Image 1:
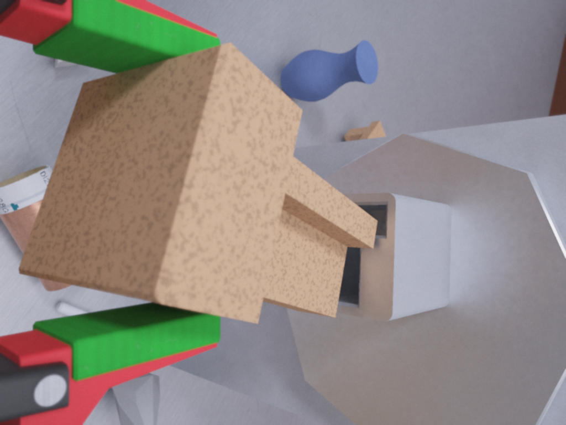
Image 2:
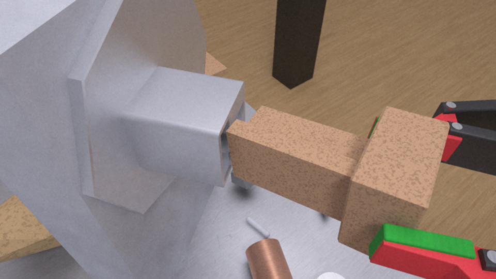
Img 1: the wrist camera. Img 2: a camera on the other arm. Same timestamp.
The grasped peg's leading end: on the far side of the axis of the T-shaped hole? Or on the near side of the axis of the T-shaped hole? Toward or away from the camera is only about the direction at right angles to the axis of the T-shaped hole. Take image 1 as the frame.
far side
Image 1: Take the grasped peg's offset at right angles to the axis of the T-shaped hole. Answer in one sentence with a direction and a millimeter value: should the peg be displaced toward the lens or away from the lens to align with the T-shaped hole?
It should be displaced 2.3 mm toward the lens.
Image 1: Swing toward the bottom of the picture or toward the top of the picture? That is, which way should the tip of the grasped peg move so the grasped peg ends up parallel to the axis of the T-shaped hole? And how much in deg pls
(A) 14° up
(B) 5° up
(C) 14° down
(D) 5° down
A
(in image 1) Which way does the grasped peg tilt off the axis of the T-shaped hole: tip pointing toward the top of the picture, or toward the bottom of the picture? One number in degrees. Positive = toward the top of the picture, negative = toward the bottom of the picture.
-14
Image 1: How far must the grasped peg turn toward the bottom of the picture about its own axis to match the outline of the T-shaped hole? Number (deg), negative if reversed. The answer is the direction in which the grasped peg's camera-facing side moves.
0
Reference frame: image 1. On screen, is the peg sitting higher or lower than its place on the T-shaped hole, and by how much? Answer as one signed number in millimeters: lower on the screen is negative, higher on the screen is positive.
-4.1 mm
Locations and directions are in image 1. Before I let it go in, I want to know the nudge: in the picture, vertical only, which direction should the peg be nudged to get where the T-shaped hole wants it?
Up
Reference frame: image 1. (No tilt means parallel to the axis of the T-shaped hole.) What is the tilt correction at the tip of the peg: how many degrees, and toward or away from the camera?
7° toward the camera
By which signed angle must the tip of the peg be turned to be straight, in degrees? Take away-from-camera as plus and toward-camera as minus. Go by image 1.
-7°
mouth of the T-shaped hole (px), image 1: [339, 253]
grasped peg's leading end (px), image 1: [325, 265]
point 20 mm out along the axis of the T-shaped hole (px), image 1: [304, 253]
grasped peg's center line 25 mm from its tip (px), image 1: [285, 247]
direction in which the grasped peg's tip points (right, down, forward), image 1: [0.55, 0.31, 0.77]
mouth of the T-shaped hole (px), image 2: [233, 135]
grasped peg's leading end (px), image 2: [247, 134]
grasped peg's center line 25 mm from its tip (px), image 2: [290, 149]
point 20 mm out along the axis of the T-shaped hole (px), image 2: [271, 143]
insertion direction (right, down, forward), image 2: [-0.96, -0.20, 0.18]
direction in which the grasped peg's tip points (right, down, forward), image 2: [-0.86, -0.31, 0.41]
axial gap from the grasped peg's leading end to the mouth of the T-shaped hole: 5.9 mm
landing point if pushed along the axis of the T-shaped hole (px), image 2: [236, 131]
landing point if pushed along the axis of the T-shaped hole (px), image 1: [335, 265]
